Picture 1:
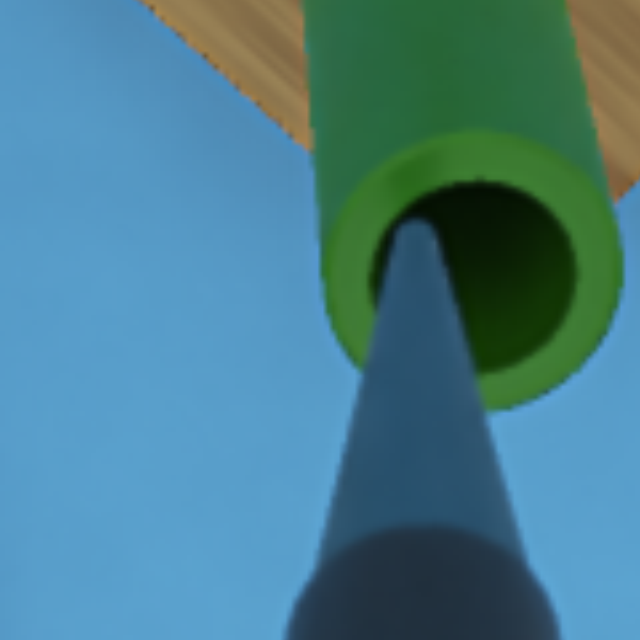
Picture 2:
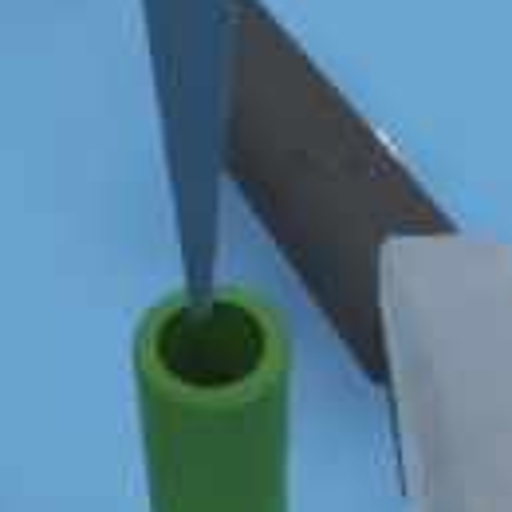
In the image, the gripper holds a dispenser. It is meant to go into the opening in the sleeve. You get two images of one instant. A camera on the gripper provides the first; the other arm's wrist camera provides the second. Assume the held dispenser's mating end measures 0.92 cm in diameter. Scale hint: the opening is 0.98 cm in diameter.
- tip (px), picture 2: (200, 312)
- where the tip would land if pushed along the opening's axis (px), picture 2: (201, 313)
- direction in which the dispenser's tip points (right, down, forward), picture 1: [0.08, -0.47, 0.88]

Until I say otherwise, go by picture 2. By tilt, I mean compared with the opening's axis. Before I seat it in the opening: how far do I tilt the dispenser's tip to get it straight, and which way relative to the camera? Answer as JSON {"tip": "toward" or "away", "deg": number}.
{"tip": "away", "deg": 4.1}

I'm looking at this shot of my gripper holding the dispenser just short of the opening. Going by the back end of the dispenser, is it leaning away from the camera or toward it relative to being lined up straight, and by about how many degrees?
Away from the camera, 4.1°
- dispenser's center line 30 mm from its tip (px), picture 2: (191, 53)
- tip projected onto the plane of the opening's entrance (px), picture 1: (415, 237)
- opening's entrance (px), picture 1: (473, 279)
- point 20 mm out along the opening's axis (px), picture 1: (498, 451)
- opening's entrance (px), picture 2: (211, 342)

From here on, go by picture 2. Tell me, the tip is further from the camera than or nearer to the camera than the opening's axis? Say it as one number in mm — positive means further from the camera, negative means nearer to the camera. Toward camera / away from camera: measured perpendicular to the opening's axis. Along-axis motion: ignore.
+3.4

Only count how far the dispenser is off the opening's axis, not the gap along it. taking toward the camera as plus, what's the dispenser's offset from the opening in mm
-3.4 mm
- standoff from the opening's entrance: 0.2 mm
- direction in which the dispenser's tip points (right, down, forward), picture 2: [-0.02, 0.60, 0.80]
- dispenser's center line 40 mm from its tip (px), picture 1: (420, 556)
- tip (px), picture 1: (415, 239)

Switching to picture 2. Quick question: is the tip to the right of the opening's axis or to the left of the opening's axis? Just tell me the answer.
left
